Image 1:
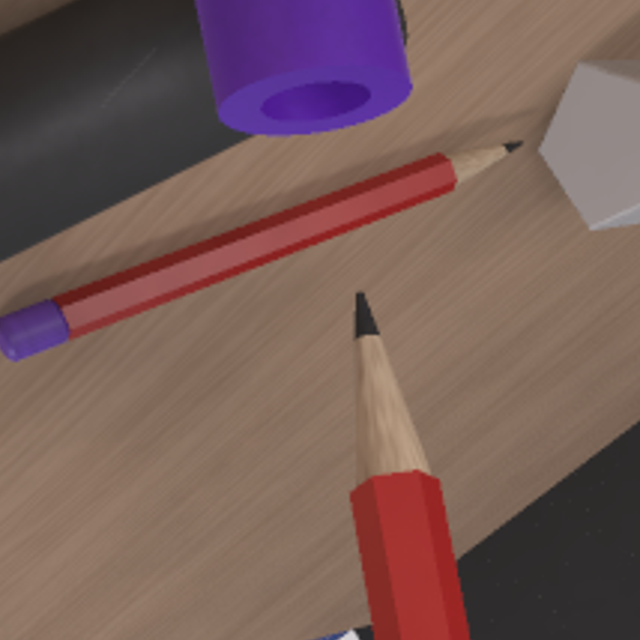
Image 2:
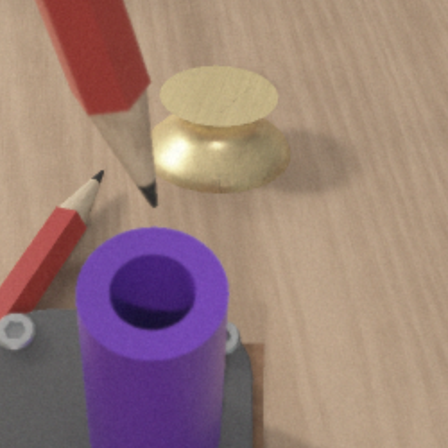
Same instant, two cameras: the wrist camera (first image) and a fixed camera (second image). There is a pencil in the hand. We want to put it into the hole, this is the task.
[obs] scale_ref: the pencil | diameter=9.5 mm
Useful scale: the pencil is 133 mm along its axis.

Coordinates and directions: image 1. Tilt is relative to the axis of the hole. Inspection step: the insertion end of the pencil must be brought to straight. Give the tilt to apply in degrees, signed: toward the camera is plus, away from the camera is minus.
14°
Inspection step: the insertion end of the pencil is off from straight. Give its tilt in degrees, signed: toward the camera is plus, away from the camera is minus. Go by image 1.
-14°
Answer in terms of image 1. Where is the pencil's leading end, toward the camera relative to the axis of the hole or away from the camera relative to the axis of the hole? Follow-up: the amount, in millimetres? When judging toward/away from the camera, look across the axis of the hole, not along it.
0 mm
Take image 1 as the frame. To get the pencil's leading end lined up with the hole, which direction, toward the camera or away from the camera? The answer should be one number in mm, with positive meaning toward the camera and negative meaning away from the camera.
0
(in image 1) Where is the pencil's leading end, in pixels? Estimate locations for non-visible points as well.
(359, 293)
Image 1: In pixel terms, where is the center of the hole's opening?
(316, 102)
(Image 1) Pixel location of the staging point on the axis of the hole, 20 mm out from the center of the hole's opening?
(352, 285)
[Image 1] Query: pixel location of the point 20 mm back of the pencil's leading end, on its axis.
(391, 467)
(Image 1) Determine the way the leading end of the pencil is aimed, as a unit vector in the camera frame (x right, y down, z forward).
[-0.20, -0.95, 0.24]
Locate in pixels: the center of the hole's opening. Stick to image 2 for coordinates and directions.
(152, 291)
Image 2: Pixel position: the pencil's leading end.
(154, 204)
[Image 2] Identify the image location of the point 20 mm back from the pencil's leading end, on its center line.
(115, 98)
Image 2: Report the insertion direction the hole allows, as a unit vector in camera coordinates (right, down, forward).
[-0.03, 0.60, 0.80]
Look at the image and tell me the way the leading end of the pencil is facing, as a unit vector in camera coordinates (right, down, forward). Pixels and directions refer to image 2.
[0.19, 0.66, 0.73]
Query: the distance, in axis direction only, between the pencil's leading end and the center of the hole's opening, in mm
21
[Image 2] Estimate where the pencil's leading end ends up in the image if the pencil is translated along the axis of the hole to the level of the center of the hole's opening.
(155, 289)
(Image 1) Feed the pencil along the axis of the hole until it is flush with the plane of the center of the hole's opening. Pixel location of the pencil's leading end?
(321, 101)
